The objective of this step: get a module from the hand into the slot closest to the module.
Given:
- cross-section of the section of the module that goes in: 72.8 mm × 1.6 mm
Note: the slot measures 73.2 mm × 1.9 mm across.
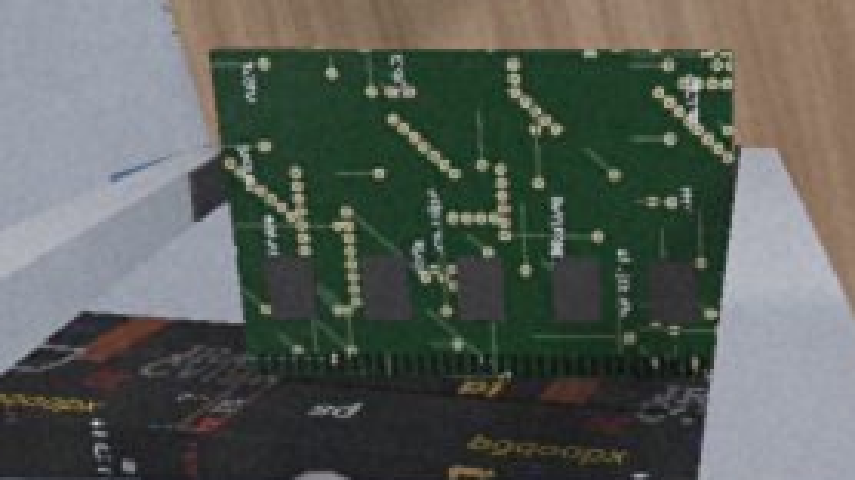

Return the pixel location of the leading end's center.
(492, 375)

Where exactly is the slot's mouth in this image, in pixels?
(499, 398)

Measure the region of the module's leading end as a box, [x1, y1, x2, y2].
[260, 370, 725, 381]

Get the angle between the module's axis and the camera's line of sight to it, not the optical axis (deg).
61.8 deg

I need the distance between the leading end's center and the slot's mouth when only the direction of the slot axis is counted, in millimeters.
4.9 mm

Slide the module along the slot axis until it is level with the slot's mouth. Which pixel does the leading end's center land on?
(493, 406)

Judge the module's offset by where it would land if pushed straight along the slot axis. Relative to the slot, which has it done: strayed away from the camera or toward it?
toward

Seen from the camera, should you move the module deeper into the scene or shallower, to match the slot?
Deeper

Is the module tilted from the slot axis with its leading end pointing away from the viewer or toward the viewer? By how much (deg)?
Away, 5.2 deg

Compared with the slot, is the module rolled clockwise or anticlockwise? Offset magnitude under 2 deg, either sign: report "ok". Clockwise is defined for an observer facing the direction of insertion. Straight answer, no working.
Anticlockwise

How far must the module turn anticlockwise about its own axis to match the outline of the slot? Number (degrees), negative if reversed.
-9.3

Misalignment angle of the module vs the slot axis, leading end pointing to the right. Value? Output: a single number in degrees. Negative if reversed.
1.4
